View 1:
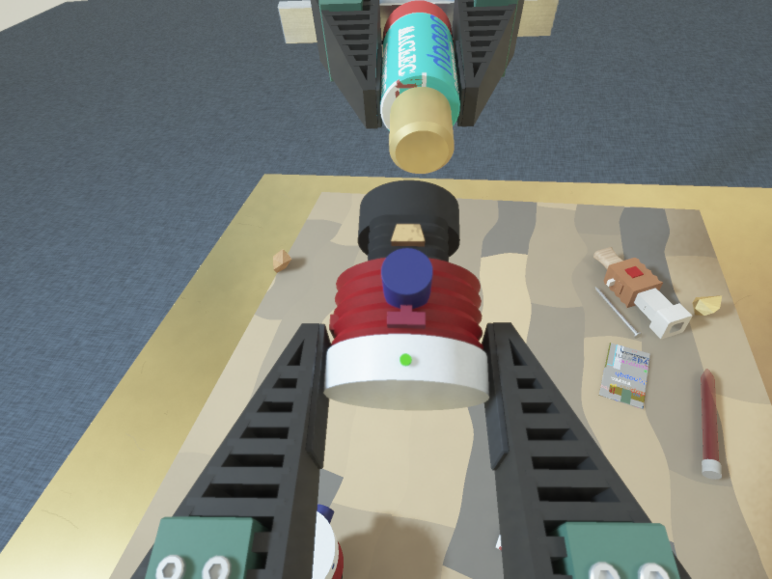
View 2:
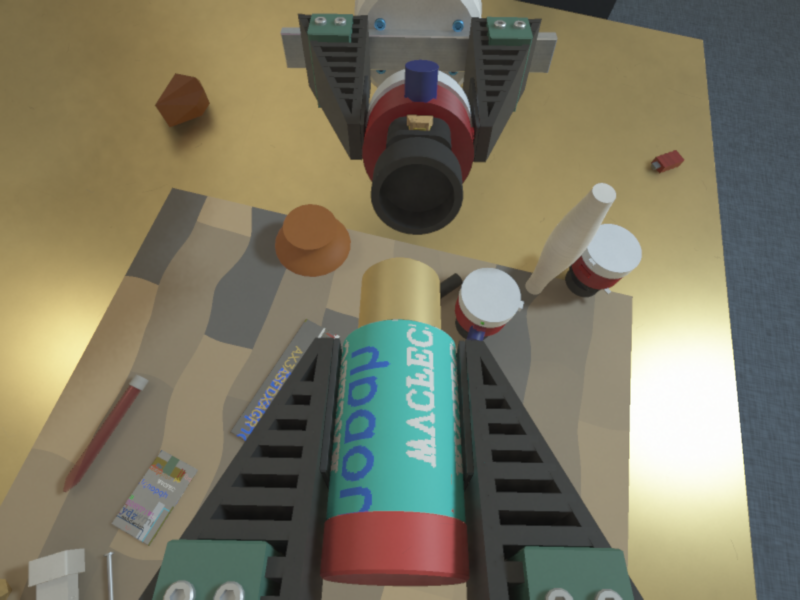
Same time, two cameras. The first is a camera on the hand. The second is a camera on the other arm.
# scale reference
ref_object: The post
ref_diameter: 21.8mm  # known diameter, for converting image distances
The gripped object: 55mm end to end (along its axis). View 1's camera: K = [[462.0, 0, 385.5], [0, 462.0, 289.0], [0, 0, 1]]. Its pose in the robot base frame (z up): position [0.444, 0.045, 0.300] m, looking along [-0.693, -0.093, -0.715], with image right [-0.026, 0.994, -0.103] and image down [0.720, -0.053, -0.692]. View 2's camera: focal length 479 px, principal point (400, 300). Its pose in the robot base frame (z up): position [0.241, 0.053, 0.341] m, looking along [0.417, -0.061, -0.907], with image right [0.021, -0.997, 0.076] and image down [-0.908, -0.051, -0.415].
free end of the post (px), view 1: (421, 152)
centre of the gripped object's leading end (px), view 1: (409, 209)
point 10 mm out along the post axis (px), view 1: (422, 173)
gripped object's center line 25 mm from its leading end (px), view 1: (407, 287)
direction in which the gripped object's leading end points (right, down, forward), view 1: [0.04, -0.92, 0.40]
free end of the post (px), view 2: (400, 277)
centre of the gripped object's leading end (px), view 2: (416, 198)
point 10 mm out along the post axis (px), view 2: (401, 250)
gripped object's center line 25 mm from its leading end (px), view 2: (417, 158)
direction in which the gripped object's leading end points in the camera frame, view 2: [-0.04, 0.70, -0.71]
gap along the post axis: 29 mm
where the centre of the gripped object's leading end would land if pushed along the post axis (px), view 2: (417, 270)
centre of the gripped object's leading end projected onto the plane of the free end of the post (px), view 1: (408, 145)

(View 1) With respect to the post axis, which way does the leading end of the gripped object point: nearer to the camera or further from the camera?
nearer

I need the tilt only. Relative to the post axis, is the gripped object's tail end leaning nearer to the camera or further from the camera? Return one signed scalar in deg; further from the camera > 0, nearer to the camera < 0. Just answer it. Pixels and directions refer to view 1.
+10

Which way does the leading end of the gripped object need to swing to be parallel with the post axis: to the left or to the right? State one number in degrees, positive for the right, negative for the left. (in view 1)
-2

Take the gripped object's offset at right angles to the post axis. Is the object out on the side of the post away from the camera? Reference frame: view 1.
No

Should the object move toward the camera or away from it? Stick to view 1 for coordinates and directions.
away
